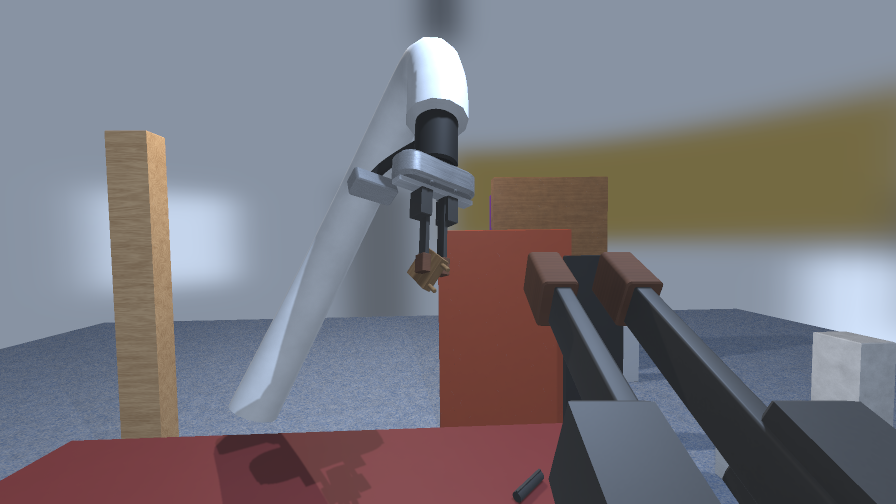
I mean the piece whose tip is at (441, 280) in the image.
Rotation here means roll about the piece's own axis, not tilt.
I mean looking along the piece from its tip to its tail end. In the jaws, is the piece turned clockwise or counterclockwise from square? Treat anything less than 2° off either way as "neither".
Clockwise
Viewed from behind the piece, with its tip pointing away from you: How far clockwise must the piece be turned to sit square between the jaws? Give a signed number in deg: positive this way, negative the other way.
15
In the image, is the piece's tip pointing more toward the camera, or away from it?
Toward
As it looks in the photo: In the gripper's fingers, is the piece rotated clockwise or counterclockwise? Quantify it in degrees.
15° clockwise
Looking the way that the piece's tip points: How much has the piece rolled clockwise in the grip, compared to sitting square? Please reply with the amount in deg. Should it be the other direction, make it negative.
-15
